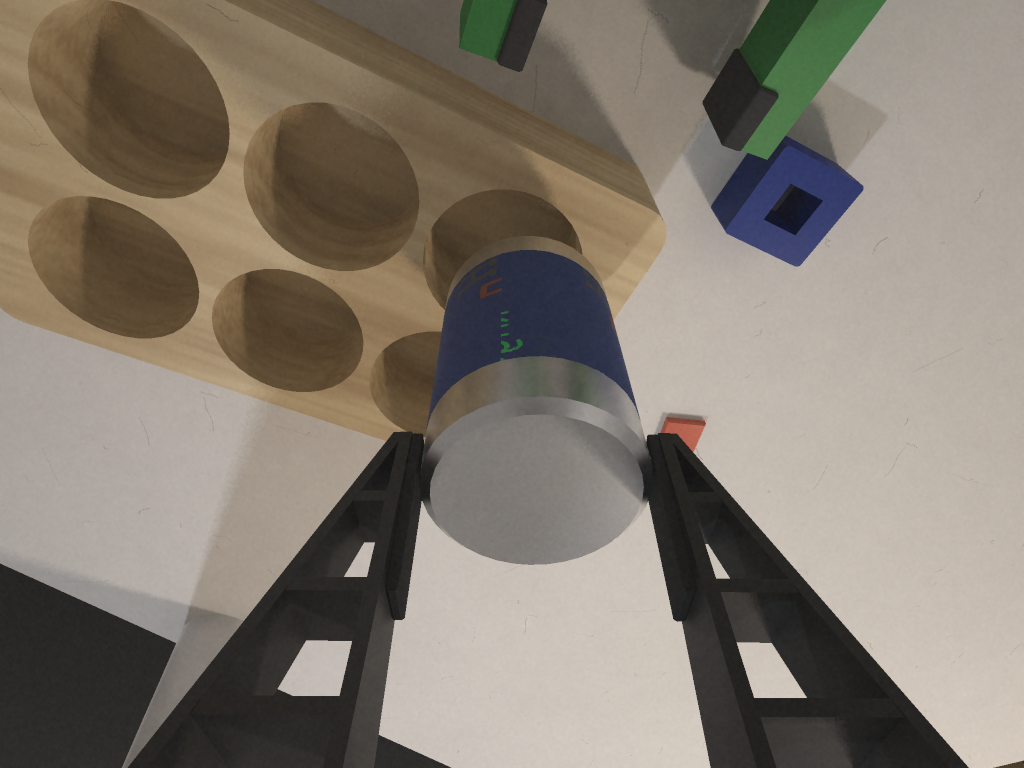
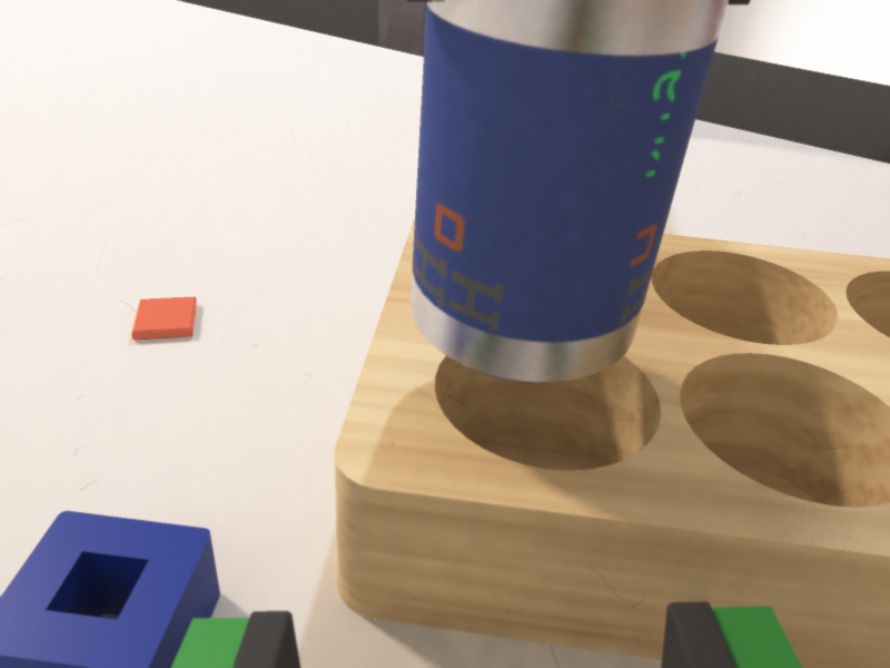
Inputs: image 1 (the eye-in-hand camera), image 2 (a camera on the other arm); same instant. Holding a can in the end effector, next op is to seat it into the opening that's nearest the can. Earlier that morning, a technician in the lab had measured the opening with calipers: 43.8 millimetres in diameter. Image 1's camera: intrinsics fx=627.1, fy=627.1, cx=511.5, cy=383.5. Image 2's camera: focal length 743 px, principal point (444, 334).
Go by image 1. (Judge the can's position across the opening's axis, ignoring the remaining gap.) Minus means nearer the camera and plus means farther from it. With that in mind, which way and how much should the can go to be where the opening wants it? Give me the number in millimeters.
-3.5 mm
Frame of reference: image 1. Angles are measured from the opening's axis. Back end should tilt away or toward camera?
away
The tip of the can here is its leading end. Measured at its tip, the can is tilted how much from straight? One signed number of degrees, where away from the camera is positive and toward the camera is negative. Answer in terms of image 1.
+2°
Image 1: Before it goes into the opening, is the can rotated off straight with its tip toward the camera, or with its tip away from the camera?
It's rotated with its tip away from the camera.
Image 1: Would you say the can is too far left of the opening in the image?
No
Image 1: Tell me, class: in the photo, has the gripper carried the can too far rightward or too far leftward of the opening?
It has carried it too far rightward.
